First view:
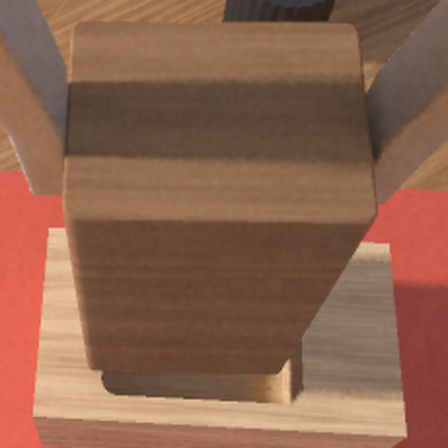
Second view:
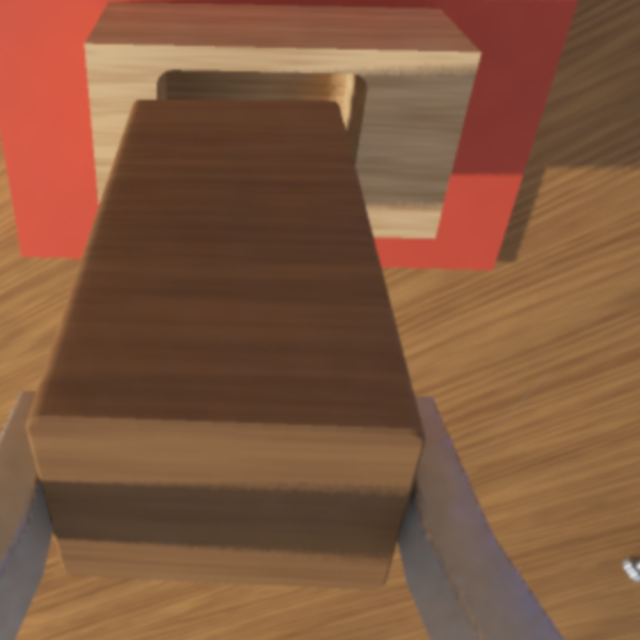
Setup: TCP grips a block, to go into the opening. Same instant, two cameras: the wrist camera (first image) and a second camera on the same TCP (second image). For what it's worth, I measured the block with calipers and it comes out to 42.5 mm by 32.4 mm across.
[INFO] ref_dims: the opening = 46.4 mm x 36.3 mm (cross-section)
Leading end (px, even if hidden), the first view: [183, 302]
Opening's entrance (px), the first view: [202, 324]
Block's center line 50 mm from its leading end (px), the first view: [199, 210]
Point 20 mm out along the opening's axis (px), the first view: [211, 294]
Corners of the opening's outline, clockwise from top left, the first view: [108, 249], [297, 258], [304, 405], [100, 394]
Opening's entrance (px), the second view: [257, 147]
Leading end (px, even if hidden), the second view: [234, 168]
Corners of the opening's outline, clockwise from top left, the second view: [155, 69], [369, 74], [347, 216], [160, 211]
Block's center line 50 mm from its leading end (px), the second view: [228, 326]
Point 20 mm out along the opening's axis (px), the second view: [261, 190]
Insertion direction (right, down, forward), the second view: [0.03, -0.56, 0.83]
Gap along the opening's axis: 0.0121 m
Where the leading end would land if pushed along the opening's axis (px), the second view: [234, 144]
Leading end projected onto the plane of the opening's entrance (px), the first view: [179, 320]
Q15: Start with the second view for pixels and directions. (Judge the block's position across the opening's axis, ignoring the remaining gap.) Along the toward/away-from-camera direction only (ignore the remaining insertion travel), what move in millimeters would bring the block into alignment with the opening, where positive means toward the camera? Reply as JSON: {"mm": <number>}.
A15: {"mm": -1.1}
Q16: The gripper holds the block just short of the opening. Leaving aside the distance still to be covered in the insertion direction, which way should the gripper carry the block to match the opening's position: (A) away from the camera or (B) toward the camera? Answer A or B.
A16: A
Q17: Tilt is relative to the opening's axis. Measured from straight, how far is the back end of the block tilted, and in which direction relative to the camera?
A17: 2°, away from the camera
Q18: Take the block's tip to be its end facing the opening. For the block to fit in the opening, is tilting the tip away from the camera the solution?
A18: Yes
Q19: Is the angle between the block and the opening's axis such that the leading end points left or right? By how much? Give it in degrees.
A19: Right, 1 deg
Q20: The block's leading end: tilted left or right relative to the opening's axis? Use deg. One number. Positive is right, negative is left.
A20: 1
